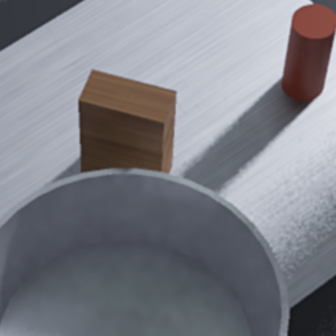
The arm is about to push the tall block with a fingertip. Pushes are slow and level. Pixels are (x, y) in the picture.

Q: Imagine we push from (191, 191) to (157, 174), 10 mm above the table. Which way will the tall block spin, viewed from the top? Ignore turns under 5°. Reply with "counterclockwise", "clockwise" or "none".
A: none
